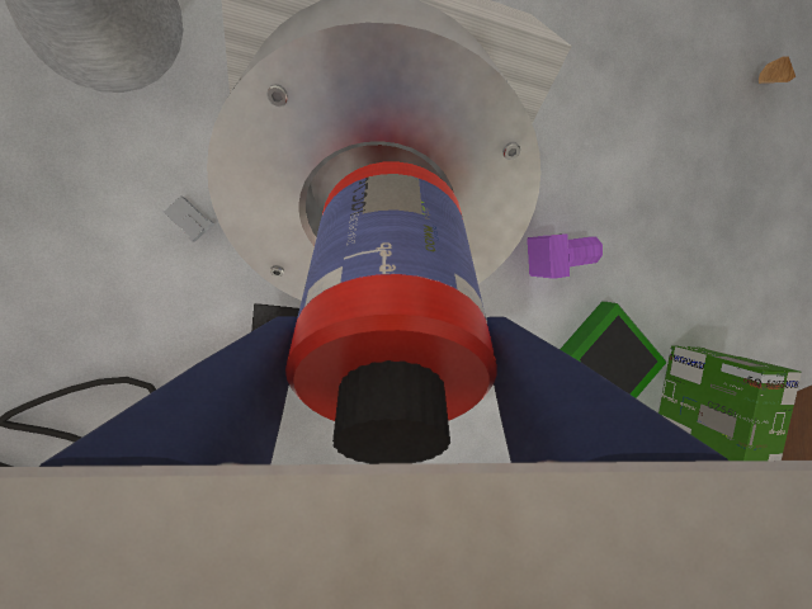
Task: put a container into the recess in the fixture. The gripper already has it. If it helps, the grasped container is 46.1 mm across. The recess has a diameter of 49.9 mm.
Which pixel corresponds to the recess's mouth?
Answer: (378, 218)
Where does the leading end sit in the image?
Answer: (392, 225)
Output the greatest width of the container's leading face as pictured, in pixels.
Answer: 126 px
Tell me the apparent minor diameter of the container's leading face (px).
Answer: 105 px
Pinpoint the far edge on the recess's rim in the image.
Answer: (382, 269)
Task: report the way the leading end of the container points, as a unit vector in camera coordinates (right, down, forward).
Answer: [-0.01, -0.73, 0.68]
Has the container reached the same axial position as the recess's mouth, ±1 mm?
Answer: No
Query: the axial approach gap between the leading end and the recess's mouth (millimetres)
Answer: 5.2 mm
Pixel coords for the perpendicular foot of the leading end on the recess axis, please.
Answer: (379, 227)
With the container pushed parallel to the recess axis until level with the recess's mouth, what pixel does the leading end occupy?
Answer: (391, 215)
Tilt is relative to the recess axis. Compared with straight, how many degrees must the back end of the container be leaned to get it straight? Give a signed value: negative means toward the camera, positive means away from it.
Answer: +2°
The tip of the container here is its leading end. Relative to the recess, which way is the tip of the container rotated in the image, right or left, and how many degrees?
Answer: Right, 3 degrees
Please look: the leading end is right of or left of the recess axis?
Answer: Right
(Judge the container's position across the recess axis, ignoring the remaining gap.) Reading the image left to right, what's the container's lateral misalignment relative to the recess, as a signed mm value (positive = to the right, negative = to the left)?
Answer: +4.6 mm
